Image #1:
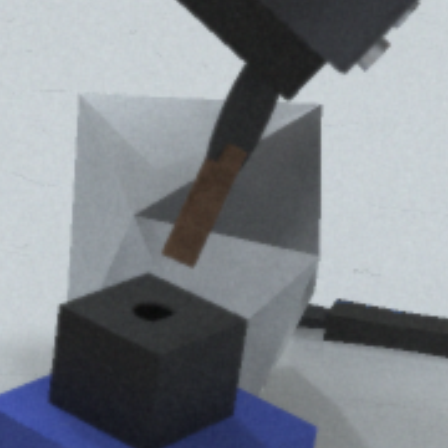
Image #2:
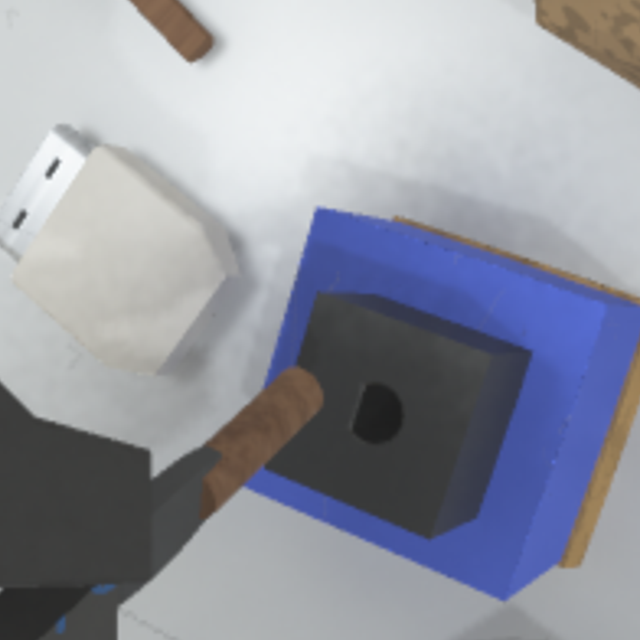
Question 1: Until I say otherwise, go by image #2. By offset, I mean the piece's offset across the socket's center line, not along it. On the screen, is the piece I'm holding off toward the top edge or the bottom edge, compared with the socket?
top
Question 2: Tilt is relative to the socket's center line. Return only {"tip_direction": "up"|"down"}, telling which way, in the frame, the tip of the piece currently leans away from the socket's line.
{"tip_direction": "up"}
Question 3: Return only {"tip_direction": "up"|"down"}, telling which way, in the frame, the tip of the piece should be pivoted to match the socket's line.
{"tip_direction": "down"}
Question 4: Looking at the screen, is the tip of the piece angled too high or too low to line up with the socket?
Too high
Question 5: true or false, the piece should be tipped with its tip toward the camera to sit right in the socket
false
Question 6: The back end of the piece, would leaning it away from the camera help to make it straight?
No
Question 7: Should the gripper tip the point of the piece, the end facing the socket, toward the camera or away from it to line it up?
Away from it
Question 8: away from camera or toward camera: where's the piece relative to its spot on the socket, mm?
away from camera, 2.7 mm
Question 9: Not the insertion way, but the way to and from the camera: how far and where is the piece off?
2.7 mm too far from the camera
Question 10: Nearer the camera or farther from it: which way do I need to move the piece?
Nearer the camera.
